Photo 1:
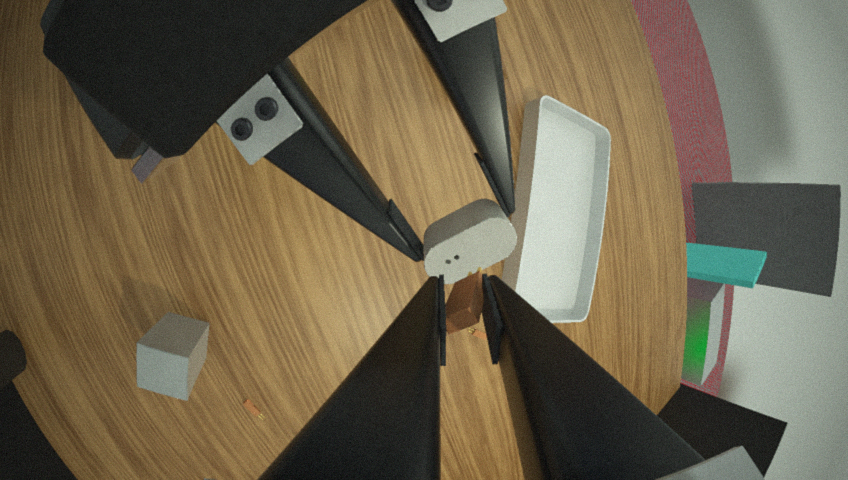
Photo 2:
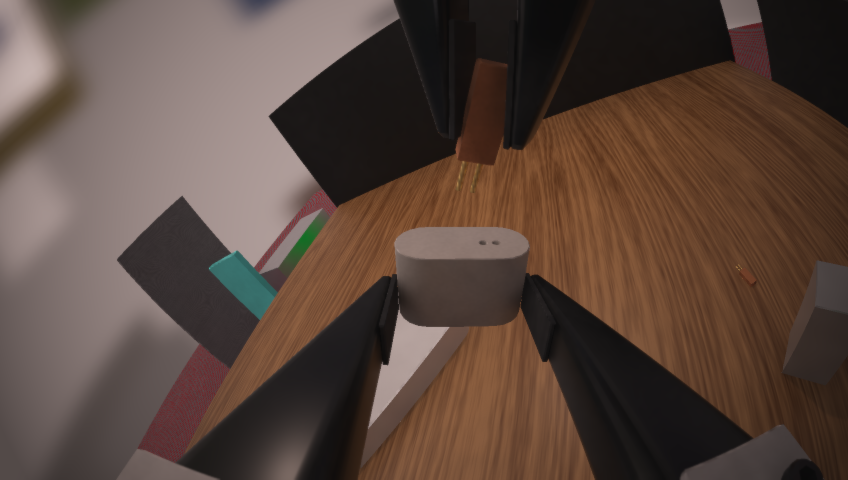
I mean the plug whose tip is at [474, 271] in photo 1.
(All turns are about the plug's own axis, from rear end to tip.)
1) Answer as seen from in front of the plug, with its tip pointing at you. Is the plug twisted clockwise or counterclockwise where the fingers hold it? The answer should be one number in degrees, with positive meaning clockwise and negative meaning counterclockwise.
31
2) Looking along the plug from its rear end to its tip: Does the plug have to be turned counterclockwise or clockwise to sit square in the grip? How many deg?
Clockwise, 31°
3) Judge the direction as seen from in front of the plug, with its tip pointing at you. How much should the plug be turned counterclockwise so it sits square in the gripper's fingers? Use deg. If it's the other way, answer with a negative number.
31
